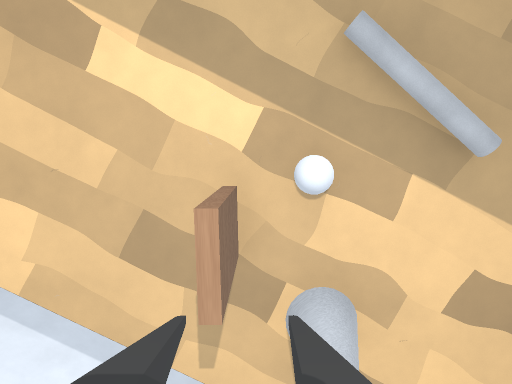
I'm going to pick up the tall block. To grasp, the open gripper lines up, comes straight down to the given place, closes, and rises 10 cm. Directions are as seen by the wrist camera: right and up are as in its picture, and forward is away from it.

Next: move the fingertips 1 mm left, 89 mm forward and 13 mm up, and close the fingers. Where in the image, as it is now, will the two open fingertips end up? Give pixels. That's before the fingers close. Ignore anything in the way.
(213, 246) and (272, 245)

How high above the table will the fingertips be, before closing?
76 mm

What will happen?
A finger hits the tall block on the way in.
